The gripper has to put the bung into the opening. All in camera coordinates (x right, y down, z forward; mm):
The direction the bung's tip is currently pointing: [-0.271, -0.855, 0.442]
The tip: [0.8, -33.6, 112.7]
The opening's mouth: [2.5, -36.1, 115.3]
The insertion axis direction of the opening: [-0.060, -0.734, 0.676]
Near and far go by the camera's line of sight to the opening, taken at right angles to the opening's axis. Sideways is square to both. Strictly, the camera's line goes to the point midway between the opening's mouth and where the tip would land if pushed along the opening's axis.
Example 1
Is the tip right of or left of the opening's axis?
left

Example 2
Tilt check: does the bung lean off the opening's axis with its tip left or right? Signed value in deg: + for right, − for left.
-10

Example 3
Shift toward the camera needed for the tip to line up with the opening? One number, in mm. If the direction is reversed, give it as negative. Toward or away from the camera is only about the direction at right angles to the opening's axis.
-0.5

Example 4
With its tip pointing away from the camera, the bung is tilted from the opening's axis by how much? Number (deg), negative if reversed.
-17
